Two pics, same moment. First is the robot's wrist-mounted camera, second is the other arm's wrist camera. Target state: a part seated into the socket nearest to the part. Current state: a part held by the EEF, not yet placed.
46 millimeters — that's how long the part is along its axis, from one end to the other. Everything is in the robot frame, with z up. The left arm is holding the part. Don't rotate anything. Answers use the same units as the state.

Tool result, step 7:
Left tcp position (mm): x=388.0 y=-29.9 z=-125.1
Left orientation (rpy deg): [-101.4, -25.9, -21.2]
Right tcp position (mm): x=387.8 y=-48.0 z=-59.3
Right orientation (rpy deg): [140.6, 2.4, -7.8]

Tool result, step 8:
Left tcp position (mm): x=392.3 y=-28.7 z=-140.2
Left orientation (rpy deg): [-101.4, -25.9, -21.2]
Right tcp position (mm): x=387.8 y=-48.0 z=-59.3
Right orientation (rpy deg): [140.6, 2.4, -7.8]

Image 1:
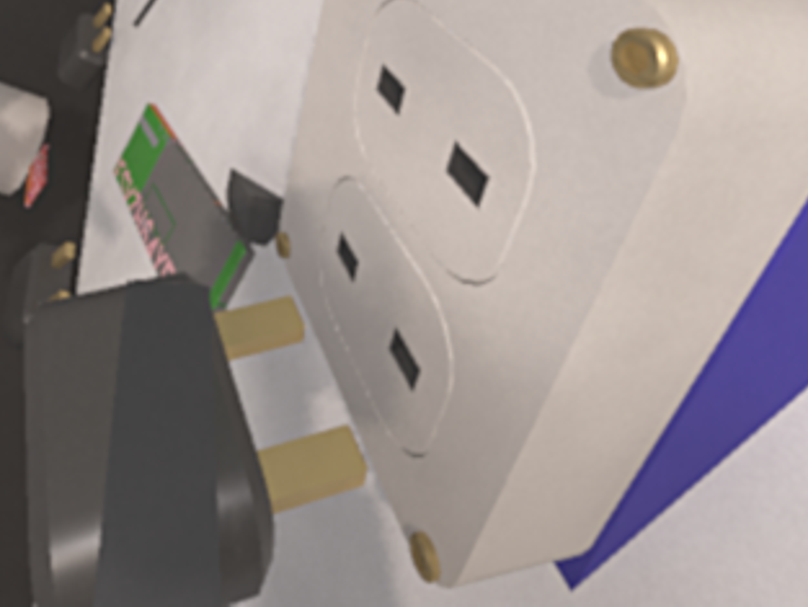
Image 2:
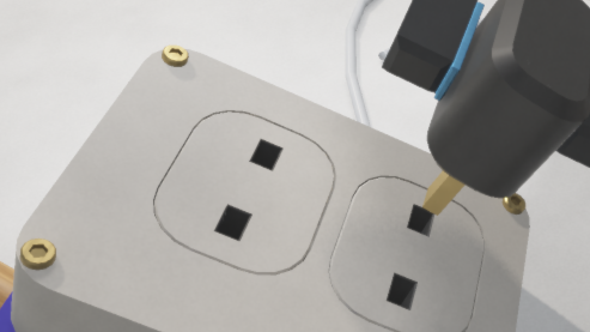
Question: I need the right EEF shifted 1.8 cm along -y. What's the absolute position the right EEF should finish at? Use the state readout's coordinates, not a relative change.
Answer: x=387.8 y=-66.0 z=-59.3
